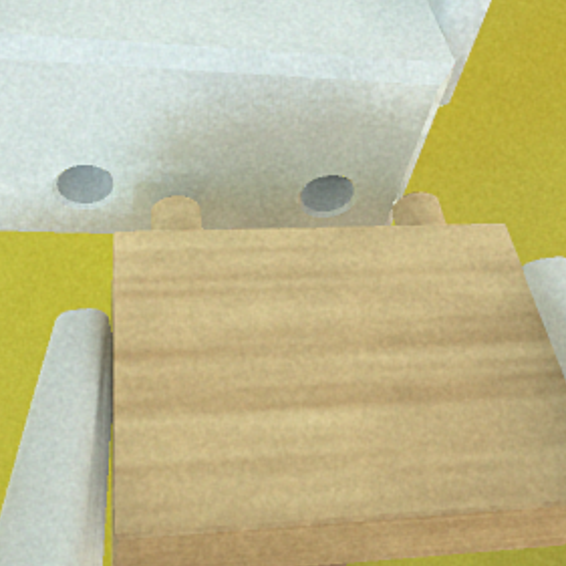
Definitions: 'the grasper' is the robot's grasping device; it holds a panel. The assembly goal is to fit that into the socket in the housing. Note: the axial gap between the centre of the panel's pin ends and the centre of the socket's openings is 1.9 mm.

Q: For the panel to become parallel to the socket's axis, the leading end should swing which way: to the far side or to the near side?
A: far side

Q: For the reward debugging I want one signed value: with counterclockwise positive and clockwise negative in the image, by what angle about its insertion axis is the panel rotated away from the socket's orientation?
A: 3°

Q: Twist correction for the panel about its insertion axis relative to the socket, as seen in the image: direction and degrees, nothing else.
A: clockwise 3°

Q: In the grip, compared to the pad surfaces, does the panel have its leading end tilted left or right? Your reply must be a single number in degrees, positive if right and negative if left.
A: 0

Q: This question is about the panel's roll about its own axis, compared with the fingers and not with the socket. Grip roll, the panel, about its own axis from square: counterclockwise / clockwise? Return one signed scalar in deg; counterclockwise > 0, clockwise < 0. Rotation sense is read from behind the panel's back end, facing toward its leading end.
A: -8

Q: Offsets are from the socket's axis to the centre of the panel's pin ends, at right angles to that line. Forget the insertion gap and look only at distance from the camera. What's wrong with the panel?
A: Too far from the camera.
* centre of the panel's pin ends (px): (297, 205)
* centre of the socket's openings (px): (209, 192)
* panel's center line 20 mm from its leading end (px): (322, 339)
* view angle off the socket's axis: 48°
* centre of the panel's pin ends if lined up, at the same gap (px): (210, 202)
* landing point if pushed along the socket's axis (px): (295, 195)
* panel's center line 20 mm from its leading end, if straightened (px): (321, 332)
